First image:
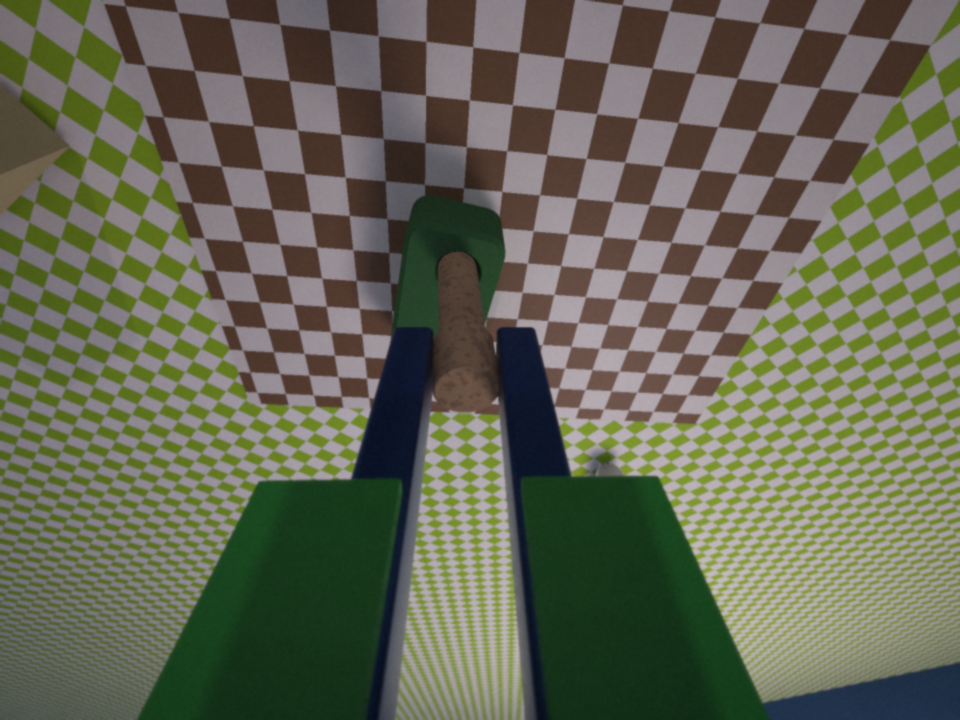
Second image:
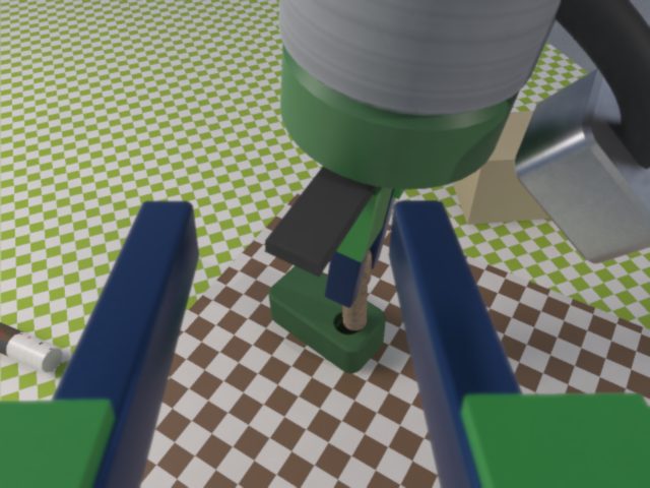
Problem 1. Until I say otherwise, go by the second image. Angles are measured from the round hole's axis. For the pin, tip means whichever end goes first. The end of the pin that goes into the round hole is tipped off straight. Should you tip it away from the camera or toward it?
toward
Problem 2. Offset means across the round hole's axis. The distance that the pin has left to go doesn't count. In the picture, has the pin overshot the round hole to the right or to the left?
It has overshot to the right.
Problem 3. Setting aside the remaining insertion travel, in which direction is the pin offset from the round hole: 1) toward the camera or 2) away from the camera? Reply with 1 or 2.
1
